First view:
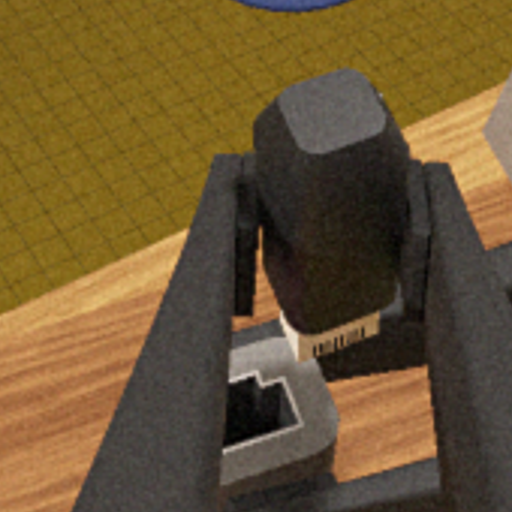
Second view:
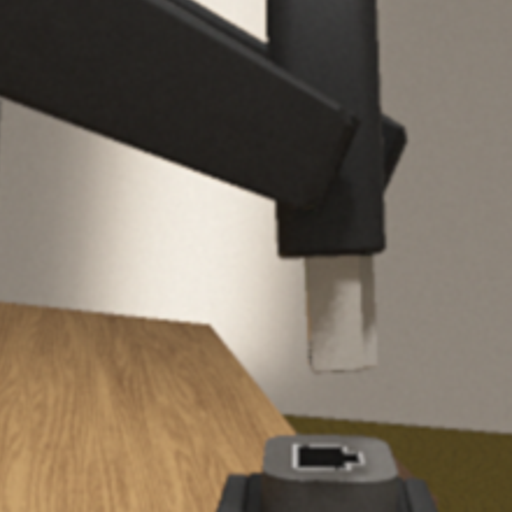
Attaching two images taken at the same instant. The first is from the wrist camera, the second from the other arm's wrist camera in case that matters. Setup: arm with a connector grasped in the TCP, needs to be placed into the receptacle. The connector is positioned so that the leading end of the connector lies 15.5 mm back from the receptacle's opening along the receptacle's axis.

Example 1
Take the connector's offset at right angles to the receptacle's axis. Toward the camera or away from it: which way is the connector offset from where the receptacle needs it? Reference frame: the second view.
Toward
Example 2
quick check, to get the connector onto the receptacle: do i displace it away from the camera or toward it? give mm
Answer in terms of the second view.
away from the camera, 11.4 mm
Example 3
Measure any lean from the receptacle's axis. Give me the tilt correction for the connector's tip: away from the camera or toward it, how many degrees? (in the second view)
Away from the camera, 5°
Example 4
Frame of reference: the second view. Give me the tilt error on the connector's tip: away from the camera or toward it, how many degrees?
Toward the camera, 5°
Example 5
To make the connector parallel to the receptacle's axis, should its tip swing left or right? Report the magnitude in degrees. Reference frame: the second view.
left, 5°
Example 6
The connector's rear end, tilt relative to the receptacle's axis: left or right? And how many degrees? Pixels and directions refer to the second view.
left, 5°
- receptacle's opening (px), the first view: [250, 415]
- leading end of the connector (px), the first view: [329, 328]
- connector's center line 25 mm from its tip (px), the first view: [330, 239]
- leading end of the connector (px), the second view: [335, 368]
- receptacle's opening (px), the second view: [320, 457]
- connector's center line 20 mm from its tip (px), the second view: [328, 217]
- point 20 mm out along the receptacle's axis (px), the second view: [325, 324]
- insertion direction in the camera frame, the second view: [-0.03, 0.97, 0.22]
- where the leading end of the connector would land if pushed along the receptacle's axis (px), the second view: [330, 479]
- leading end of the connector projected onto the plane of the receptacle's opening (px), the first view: [322, 384]
